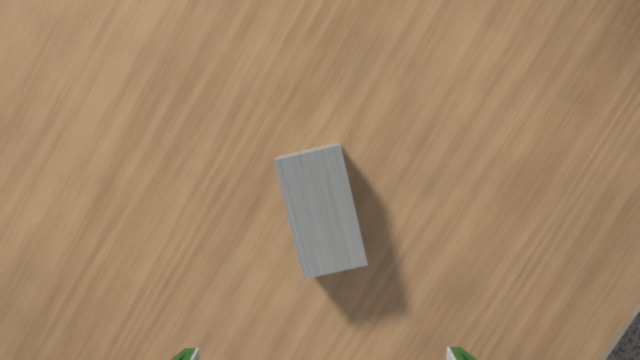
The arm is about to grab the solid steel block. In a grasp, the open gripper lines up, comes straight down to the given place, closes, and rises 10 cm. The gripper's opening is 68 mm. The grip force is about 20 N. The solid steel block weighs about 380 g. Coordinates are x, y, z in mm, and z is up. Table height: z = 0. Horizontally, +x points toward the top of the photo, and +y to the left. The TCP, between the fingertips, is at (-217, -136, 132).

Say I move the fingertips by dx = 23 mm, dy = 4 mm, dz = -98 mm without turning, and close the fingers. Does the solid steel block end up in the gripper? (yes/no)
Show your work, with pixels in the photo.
Open fingertips: (238, 211) and (387, 210)
Their height above the table: 34 mm
Way in: clear.
Between the pads: nothing. They close 9 mm short of it.
Answer: no

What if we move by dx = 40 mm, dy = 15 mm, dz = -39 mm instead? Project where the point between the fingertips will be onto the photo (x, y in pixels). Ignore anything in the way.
(277, 191)

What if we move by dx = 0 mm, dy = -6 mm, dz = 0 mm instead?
(345, 356)

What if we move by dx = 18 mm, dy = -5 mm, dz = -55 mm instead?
(335, 244)
